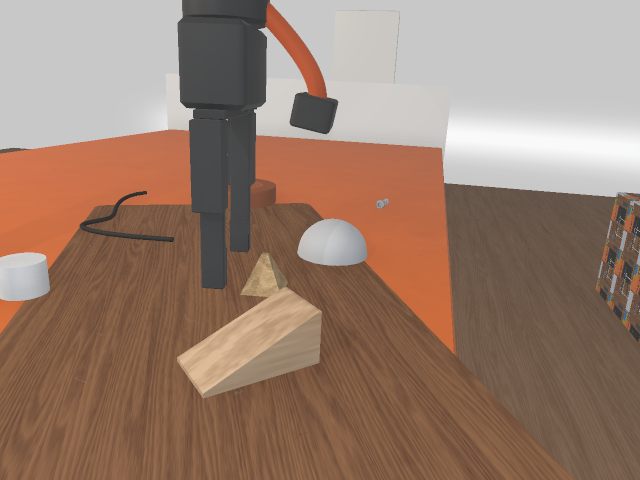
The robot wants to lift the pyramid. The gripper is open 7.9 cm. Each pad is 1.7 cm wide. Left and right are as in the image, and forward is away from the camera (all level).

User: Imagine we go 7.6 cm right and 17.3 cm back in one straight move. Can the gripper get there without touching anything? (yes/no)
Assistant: no
